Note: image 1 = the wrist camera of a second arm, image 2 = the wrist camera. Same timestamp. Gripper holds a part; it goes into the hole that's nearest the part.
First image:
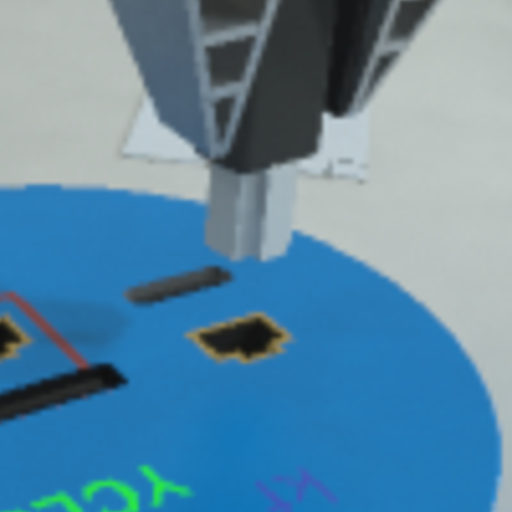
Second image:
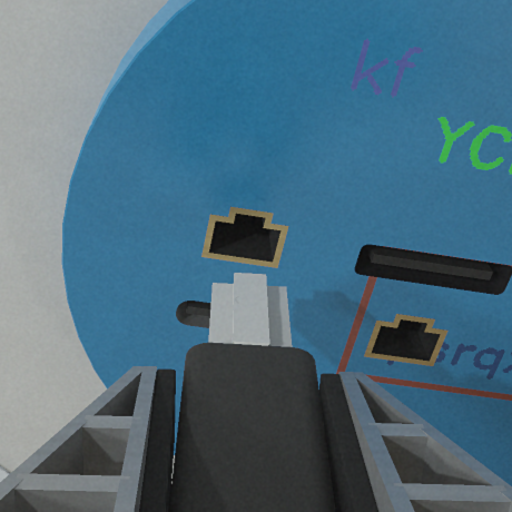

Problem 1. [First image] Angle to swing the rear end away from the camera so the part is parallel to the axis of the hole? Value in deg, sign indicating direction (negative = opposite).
-2
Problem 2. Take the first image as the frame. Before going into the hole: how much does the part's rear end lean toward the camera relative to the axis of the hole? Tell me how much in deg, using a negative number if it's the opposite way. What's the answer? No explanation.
-2
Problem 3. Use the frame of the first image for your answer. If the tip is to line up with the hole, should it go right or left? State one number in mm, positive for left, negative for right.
+0.2
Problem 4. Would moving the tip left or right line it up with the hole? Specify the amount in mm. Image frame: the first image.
0.2 mm left
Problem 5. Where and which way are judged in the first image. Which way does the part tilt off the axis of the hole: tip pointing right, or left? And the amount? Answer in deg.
1 deg left
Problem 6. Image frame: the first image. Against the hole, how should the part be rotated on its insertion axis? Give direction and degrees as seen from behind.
Clockwise 8°
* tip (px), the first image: [247, 244]
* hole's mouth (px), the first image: [240, 336]
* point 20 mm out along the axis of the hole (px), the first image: [248, 221]
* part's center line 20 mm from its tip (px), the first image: [259, 120]
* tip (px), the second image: [248, 300]
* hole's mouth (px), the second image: [244, 241]
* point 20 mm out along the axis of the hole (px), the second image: [250, 317]
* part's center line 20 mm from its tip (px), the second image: [249, 404]
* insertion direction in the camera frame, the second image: [0.00, -0.40, 0.92]
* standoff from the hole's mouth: 16.1 mm
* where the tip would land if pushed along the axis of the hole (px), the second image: [243, 241]
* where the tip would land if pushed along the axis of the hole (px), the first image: [241, 336]
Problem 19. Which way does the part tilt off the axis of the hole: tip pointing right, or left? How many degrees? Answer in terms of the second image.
2 deg right
